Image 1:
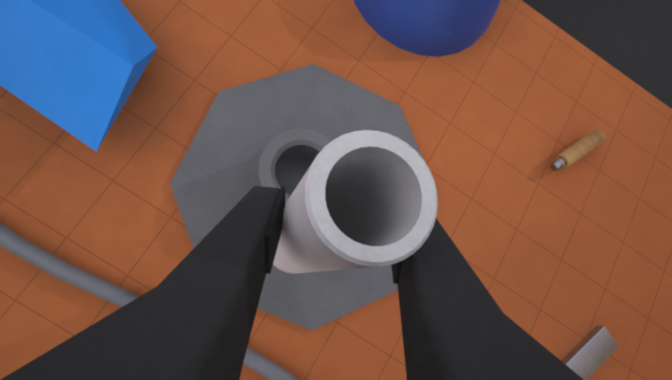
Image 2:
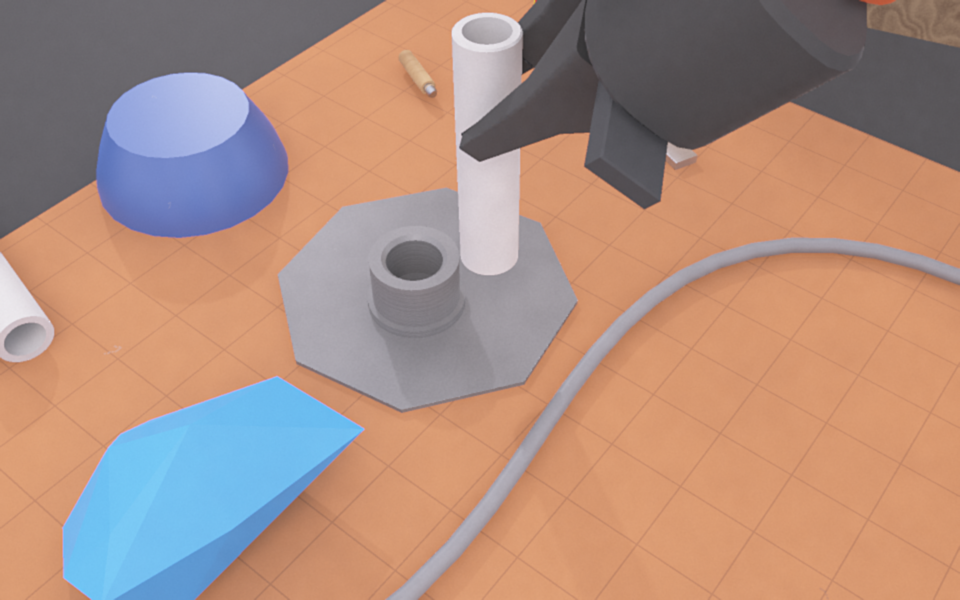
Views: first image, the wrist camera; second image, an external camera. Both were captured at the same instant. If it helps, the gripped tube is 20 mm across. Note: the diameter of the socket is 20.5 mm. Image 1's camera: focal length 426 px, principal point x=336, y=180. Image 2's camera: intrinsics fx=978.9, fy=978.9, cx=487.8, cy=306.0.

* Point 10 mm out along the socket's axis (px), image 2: x=412, y=236

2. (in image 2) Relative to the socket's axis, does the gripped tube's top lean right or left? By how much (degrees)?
Left, 1°

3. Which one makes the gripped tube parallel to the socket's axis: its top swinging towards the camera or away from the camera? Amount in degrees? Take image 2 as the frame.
Towards, 1°
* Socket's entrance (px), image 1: x=302, y=170

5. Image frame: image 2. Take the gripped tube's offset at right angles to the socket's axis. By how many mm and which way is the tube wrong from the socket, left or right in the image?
26.5 mm right

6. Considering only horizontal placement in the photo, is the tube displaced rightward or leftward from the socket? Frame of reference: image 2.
It's displaced rightward.
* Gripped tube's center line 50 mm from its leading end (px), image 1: x=323, y=226
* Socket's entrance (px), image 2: x=414, y=257
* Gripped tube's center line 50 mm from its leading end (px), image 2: x=488, y=138
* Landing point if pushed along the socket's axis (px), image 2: x=489, y=270
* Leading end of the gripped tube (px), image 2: x=489, y=254
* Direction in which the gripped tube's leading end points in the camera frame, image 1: [-0.22, 0.22, 0.95]

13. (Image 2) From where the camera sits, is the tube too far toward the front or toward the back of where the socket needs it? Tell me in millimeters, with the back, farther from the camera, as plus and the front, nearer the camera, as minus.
-7.5 mm

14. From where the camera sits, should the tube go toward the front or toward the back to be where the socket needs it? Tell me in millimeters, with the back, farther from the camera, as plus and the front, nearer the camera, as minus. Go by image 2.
+7.5 mm
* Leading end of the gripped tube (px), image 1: x=294, y=243
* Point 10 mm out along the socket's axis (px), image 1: x=306, y=163
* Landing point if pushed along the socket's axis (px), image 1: x=292, y=244

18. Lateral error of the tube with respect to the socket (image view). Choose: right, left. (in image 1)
Left

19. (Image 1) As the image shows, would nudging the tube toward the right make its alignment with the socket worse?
No
